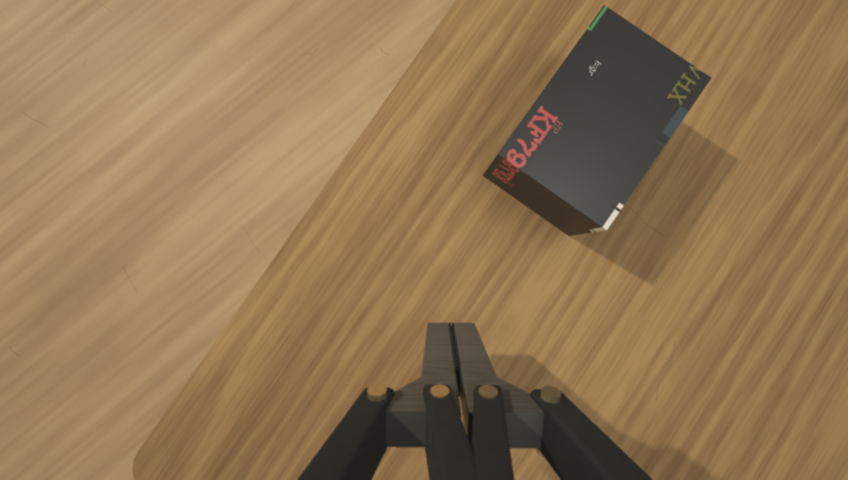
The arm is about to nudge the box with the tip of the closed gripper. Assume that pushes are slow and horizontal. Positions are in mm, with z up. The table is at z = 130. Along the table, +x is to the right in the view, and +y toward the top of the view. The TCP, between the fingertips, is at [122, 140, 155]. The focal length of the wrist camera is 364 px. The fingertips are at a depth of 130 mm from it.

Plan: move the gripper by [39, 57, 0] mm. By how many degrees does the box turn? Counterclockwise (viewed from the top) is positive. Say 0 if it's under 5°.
0

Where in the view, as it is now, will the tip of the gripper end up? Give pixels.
[556, 178]

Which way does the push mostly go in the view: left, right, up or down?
up

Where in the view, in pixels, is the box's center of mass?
[584, 132]

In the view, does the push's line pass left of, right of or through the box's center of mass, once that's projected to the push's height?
Through it

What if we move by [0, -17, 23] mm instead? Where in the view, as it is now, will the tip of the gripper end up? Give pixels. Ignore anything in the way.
[456, 409]

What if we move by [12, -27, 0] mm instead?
[486, 411]

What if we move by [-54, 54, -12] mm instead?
[313, 193]

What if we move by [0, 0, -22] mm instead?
[446, 324]
